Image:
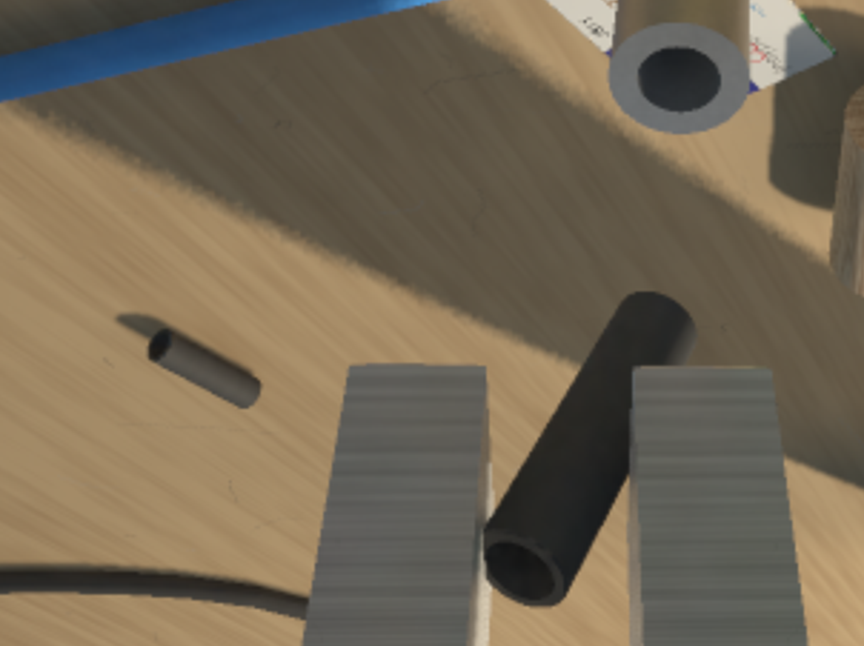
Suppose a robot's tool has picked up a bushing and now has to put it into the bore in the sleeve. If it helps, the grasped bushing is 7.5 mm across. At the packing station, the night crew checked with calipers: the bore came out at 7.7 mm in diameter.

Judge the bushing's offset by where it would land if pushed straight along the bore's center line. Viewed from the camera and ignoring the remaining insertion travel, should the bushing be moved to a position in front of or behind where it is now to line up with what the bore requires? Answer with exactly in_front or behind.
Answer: in_front
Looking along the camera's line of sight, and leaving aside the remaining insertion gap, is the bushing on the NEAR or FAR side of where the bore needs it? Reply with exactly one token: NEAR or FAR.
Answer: FAR
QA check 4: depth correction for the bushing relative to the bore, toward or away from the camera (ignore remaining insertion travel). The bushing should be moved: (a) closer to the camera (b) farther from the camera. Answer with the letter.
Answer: a
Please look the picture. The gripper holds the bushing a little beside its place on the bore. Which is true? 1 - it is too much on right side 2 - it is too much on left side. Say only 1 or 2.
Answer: 2
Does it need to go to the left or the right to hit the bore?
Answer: right
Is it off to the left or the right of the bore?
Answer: left
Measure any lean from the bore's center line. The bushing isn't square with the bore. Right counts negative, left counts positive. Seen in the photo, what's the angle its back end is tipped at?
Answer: 18°
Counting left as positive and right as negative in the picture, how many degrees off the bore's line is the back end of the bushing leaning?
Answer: 18°
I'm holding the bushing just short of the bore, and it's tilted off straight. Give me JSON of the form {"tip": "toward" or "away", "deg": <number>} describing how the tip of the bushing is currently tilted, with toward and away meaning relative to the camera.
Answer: {"tip": "away", "deg": 6}
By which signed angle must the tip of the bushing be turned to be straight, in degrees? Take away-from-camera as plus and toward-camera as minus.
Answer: -6°
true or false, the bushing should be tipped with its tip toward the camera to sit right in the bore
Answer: true
